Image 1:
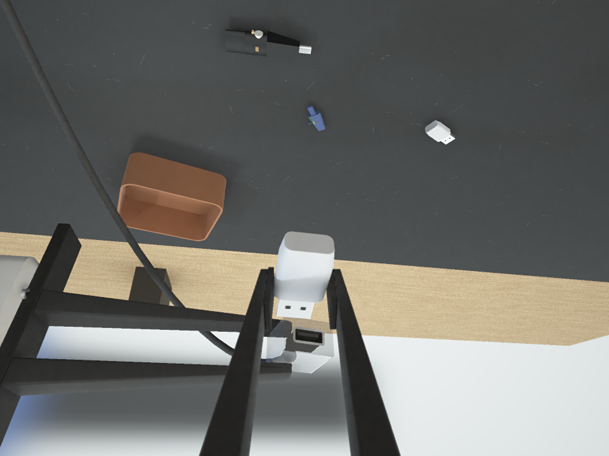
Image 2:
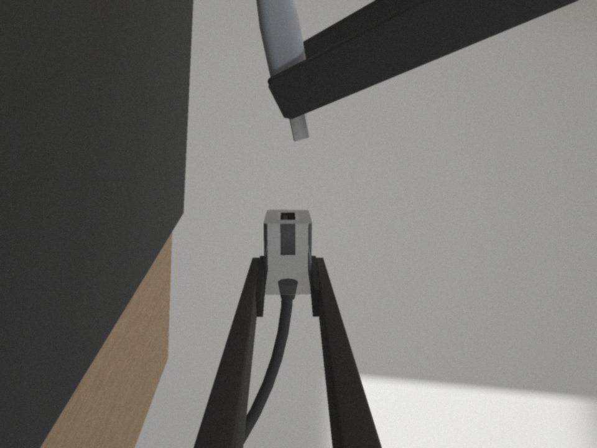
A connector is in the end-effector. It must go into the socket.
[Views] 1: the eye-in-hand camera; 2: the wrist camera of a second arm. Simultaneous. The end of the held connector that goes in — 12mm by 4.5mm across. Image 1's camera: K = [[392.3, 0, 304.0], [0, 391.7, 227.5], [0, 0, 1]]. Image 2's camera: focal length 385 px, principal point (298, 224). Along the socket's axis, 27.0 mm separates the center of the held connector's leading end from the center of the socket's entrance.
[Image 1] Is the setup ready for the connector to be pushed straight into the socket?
No. Swing the connector's back end 12° right and 12° down in the image, pivoting on its leading end. Turn it 3° counterclockwise, as seen from its back end. Move the connector 17.2 mm right and 4.2 mm up in the image. Then slide it straight in.

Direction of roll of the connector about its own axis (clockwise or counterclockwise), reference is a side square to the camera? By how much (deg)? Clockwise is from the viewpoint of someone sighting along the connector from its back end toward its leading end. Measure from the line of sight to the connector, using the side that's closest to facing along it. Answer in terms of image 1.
11° counterclockwise
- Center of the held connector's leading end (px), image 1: (293, 312)
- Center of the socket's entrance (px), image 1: (309, 336)
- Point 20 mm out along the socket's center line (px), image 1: (328, 317)
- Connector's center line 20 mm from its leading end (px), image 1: (302, 274)
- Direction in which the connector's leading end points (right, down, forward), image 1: [-0.16, 0.75, 0.64]
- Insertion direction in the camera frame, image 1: [-0.37, 0.57, 0.73]
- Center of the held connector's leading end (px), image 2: (301, 135)
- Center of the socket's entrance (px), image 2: (287, 216)
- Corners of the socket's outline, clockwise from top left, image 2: (280, 212), (294, 212), (295, 220), (280, 220)
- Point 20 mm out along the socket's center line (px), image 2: (287, 156)
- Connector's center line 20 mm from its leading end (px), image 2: (287, 59)
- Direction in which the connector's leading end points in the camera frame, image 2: [0.20, 0.88, 0.42]
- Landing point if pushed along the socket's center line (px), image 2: (301, 228)
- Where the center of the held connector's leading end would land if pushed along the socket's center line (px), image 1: (269, 339)

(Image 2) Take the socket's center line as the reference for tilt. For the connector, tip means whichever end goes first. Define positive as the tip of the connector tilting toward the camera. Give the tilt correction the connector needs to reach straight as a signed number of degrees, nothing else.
12

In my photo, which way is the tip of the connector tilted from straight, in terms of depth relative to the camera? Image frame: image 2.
Away from the camera

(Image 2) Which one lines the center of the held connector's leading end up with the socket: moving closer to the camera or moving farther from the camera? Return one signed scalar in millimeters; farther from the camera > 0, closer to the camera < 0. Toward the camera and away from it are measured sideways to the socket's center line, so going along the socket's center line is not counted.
17.2

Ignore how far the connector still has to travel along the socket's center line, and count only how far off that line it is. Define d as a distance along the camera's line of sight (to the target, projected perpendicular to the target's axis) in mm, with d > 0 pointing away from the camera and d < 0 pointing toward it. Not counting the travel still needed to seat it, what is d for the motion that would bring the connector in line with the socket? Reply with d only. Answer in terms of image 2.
17.2
